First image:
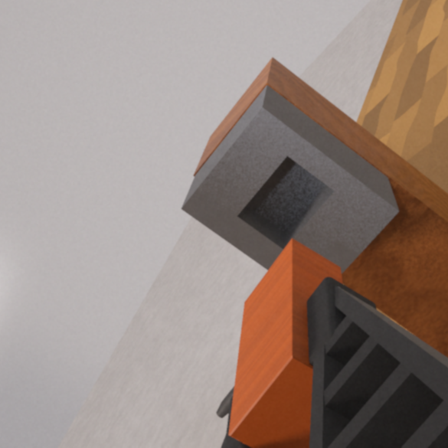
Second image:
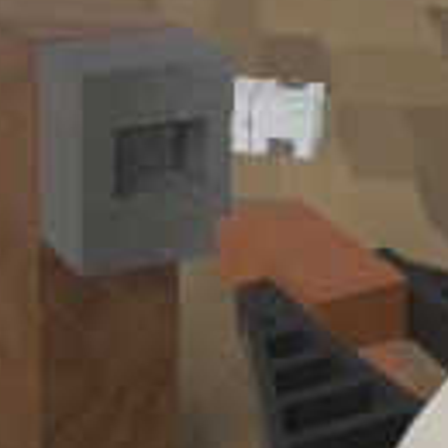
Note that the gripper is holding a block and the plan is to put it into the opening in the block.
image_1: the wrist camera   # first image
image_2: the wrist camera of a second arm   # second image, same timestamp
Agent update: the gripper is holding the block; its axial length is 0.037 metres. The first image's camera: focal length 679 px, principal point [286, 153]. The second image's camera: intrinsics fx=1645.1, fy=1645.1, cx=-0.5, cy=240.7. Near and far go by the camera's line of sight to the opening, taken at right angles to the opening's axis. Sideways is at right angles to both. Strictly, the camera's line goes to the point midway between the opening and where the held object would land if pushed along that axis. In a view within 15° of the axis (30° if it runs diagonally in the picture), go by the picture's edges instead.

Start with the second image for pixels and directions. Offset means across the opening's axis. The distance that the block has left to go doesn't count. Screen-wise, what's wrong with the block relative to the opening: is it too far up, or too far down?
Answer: It's too far down on the screen.

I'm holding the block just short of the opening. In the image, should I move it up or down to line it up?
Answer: up

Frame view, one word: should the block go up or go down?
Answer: up

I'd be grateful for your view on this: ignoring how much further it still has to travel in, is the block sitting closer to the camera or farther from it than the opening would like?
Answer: farther

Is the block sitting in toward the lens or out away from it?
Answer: out

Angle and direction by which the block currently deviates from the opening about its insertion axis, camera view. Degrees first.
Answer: 5° counterclockwise

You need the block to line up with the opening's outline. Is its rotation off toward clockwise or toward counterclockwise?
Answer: It's off toward counterclockwise.

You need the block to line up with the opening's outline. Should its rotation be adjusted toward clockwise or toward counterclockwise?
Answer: It should be adjusted toward clockwise.
